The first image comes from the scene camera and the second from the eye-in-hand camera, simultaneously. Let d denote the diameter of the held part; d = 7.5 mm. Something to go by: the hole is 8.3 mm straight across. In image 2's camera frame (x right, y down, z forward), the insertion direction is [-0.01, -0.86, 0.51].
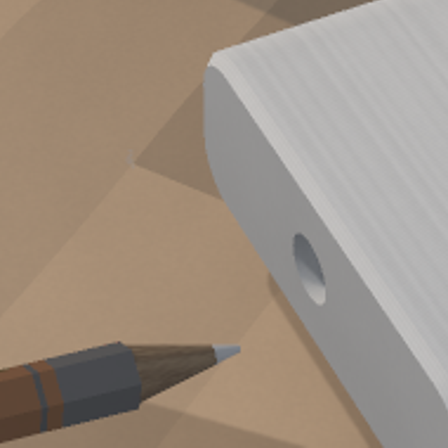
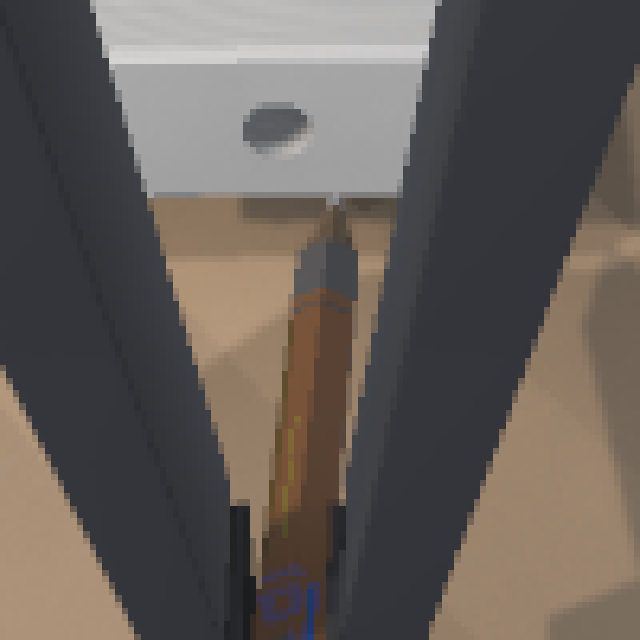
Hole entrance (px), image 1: (309, 269)
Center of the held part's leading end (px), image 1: (239, 348)
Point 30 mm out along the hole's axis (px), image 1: (59, 356)
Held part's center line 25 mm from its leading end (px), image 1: (21, 401)
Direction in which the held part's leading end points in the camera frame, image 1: [0.92, -0.17, 0.35]
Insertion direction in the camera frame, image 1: [0.91, -0.27, 0.32]
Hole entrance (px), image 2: (277, 131)
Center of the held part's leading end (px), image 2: (335, 197)
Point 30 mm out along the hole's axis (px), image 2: (267, 306)
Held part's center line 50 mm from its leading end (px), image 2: (304, 502)
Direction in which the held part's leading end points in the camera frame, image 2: [0.03, -0.81, 0.59]
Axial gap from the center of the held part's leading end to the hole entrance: 12 mm
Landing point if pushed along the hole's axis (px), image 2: (337, 131)
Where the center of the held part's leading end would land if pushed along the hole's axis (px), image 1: (337, 313)
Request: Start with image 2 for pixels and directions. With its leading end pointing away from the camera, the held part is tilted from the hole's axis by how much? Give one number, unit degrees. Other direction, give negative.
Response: 6
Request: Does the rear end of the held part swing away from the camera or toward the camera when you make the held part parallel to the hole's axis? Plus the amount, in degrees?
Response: Away, 6°
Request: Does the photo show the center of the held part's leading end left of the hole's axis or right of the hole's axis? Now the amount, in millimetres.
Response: Right, 7 mm
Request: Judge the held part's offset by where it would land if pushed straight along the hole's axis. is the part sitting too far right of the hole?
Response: yes
